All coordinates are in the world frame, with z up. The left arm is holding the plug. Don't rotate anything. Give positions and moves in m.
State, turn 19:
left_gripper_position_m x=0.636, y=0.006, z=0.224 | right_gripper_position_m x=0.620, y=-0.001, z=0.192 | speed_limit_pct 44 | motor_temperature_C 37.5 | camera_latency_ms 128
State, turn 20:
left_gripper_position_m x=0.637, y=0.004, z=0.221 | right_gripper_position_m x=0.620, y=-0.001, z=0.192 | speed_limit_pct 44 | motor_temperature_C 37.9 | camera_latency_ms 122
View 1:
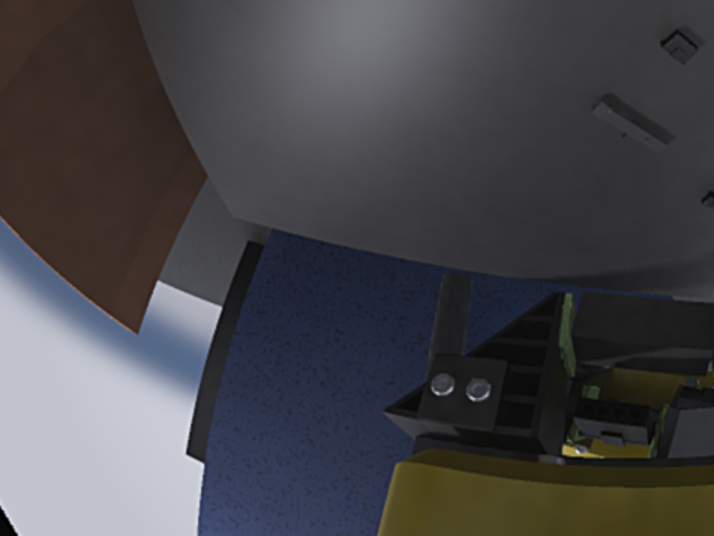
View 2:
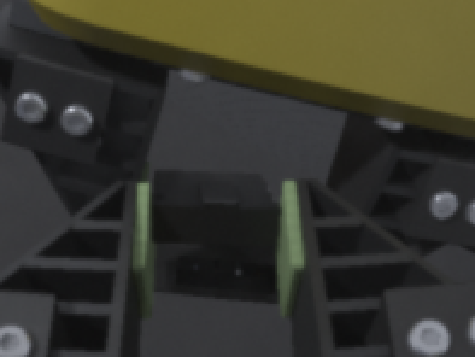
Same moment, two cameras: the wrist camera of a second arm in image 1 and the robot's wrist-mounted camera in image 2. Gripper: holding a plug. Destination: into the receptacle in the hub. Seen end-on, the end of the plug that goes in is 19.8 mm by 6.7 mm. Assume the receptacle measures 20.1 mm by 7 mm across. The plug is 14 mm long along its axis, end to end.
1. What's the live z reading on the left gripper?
0.221 m

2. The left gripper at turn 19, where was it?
x=0.636, y=0.006, z=0.224

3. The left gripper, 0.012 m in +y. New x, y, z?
x=0.637, y=0.016, z=0.221
